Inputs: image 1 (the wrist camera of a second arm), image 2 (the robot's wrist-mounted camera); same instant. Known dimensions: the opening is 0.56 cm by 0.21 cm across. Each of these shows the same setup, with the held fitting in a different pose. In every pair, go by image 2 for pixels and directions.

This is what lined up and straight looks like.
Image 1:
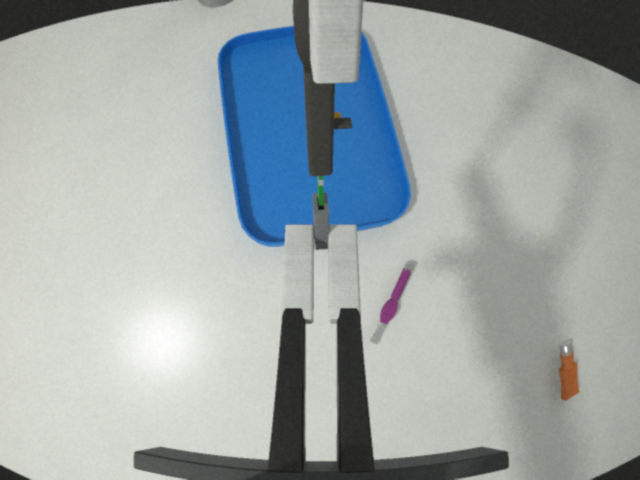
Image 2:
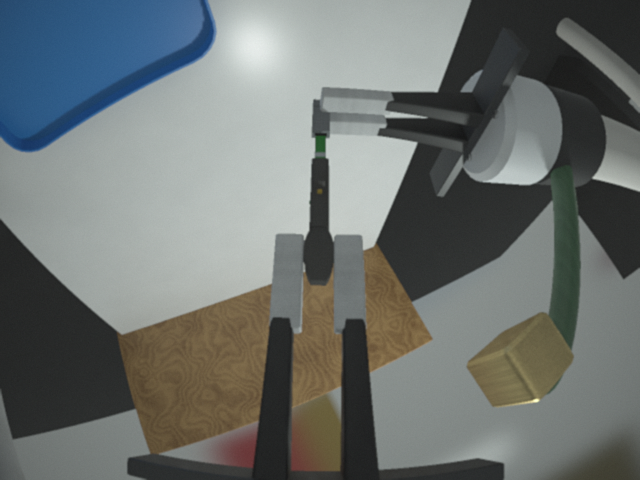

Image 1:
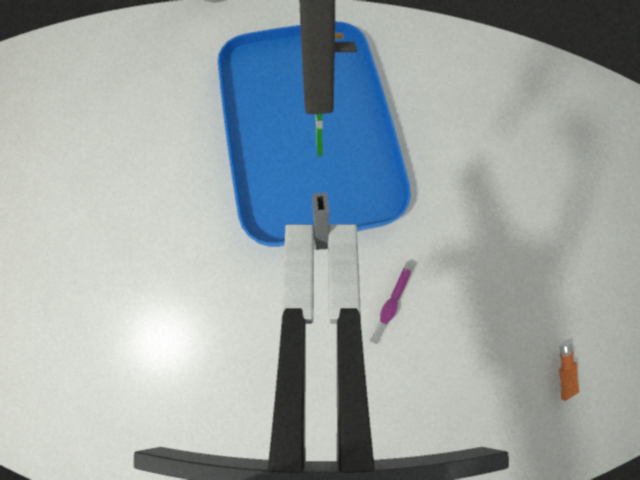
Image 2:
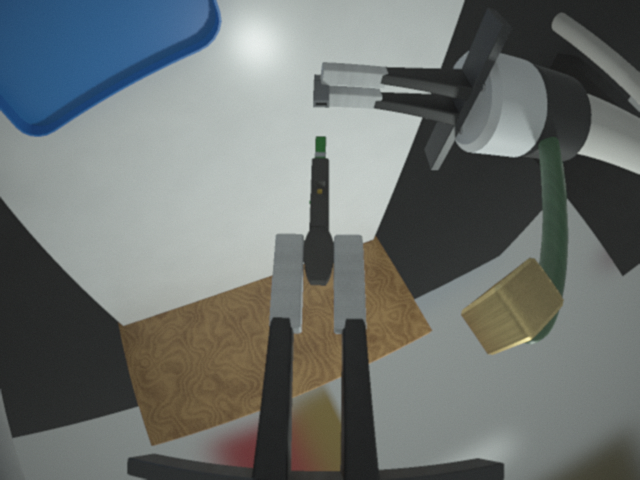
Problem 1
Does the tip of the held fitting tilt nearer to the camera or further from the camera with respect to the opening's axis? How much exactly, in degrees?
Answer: 0°
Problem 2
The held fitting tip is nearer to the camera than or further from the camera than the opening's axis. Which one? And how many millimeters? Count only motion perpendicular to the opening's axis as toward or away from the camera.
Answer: 0 mm
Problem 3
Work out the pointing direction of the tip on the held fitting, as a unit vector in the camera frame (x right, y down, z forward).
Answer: [0.01, -0.88, 0.48]
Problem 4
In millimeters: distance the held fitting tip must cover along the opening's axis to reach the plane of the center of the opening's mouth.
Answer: 23 mm

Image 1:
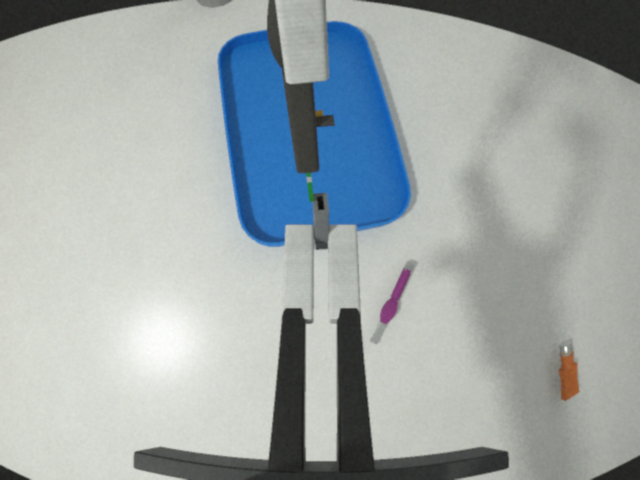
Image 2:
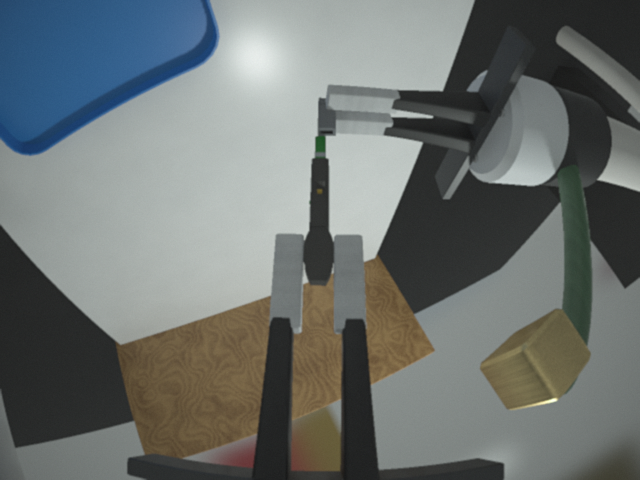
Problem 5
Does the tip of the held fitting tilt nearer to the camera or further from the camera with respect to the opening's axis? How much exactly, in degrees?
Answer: 2° nearer
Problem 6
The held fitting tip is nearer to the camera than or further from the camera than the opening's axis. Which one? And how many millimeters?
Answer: 3 mm further
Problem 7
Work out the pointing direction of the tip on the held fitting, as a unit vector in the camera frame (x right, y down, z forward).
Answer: [0.01, -0.88, 0.48]
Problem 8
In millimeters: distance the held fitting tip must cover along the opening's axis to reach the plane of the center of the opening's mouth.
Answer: 0 mm

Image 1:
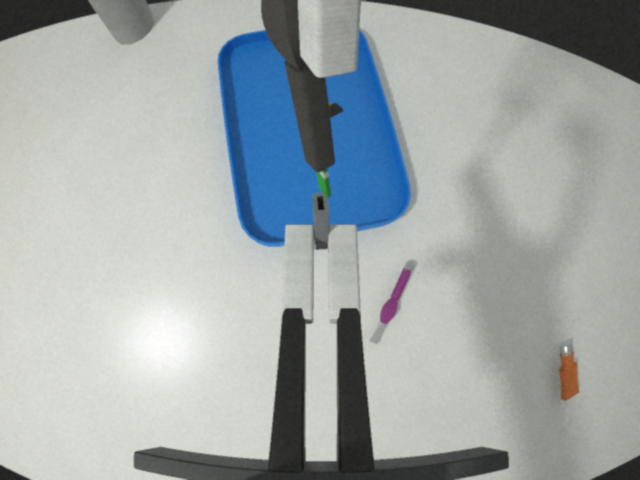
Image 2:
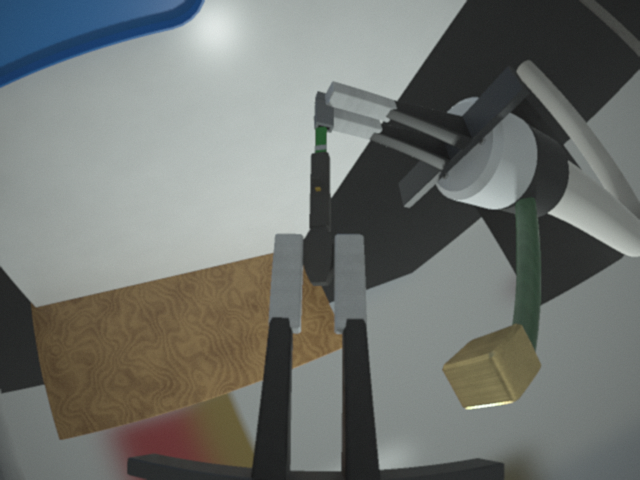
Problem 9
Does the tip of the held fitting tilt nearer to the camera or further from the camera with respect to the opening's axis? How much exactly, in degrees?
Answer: 6° nearer
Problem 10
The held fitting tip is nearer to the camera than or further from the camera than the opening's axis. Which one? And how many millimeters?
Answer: 2 mm nearer
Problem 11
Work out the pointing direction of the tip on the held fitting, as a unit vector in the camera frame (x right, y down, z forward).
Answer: [0.01, -0.92, 0.38]
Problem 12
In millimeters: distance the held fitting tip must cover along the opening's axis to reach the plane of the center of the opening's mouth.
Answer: 3 mm
